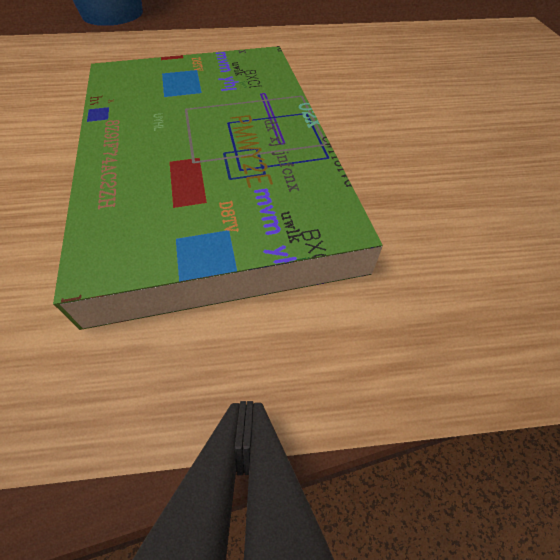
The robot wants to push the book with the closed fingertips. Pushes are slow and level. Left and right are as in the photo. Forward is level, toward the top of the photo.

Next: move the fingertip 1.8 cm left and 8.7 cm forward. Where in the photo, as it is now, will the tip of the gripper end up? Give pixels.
(220, 234)

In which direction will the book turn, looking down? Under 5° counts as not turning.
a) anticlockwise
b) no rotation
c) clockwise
b
